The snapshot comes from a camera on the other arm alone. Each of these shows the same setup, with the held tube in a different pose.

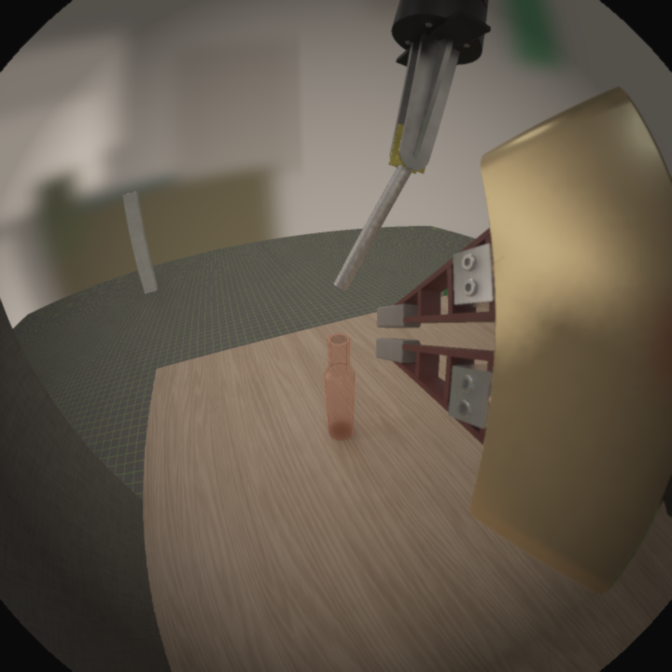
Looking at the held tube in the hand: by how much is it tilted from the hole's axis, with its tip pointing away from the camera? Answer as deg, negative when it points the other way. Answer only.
-7
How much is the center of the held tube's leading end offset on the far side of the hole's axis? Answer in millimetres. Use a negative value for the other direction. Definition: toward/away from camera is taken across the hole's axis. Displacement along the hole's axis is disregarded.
-1.2
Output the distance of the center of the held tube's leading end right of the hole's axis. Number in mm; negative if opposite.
+2.2
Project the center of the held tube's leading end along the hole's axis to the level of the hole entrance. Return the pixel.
x=341, y=339

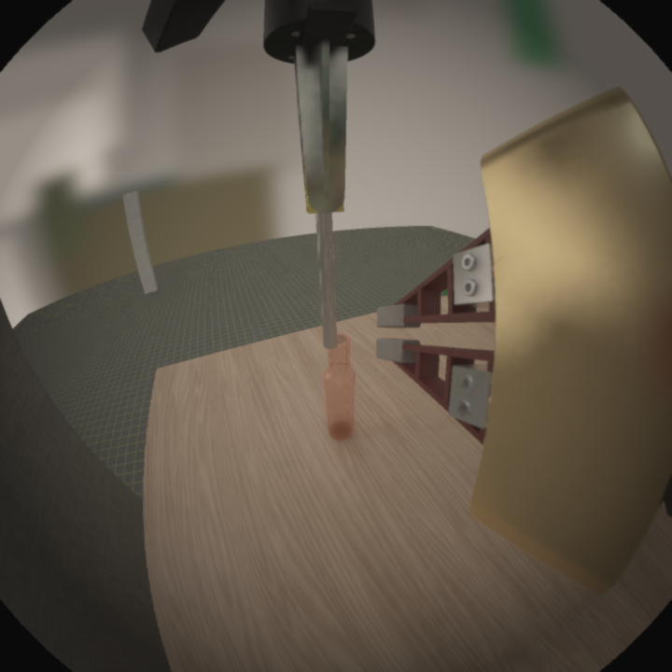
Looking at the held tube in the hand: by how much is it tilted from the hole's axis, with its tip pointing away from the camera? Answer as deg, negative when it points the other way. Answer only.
-2
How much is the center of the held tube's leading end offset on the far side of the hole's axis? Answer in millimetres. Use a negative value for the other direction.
-13.5
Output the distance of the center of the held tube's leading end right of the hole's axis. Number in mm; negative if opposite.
-6.7
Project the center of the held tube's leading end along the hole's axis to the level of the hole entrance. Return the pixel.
x=330, y=348

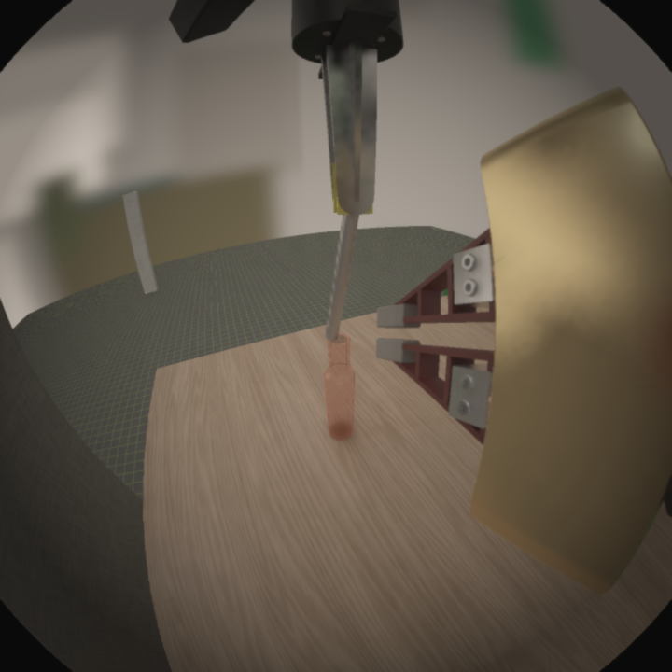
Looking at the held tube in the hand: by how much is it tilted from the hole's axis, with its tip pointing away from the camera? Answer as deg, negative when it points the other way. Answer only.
+4
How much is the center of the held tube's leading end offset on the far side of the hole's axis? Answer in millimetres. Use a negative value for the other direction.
-1.3
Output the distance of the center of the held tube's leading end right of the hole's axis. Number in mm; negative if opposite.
-5.8
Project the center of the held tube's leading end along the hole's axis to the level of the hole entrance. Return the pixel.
x=331, y=340

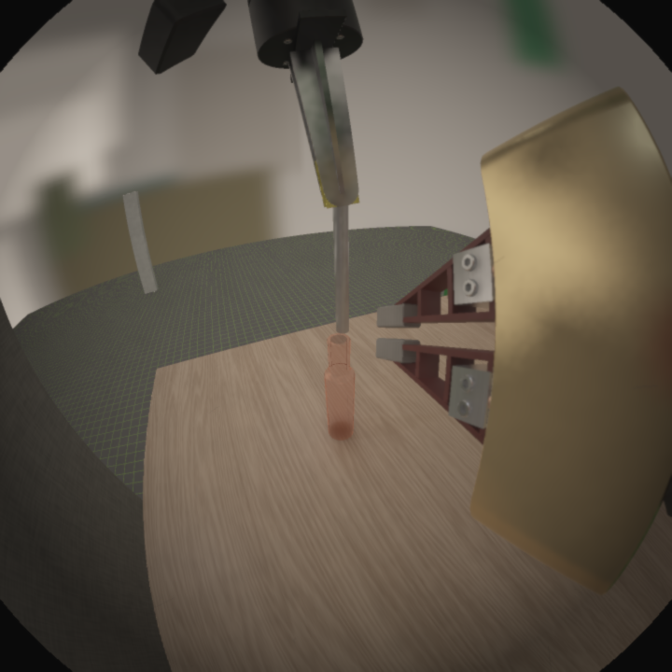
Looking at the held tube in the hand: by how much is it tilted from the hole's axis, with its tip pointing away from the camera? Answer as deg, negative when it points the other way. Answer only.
0
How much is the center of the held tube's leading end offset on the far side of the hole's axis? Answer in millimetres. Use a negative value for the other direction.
+2.9
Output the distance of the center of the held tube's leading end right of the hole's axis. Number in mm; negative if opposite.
+3.3
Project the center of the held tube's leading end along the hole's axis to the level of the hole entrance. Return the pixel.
x=342, y=337

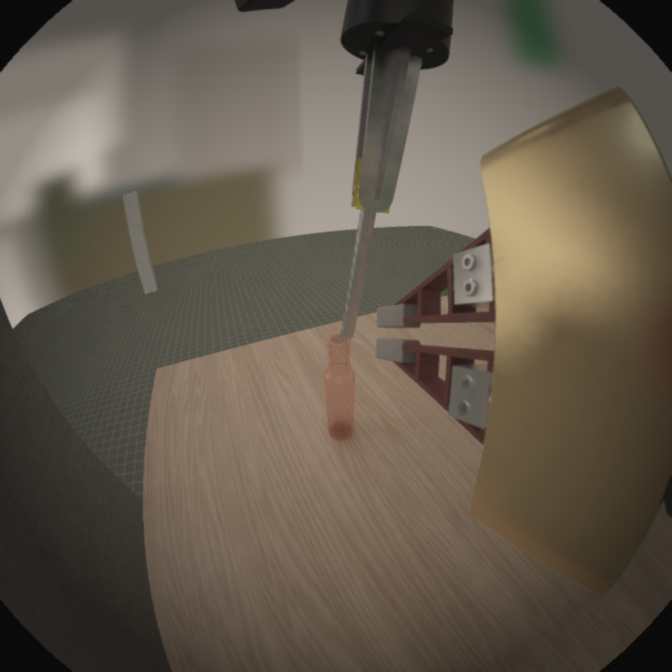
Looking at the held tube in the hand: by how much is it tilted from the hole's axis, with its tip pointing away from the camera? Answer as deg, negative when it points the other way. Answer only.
+2
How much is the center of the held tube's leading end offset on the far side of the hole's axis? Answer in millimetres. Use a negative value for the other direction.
-1.9
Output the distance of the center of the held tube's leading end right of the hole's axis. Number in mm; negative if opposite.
+6.8
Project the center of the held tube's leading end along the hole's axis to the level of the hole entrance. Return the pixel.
x=347, y=340
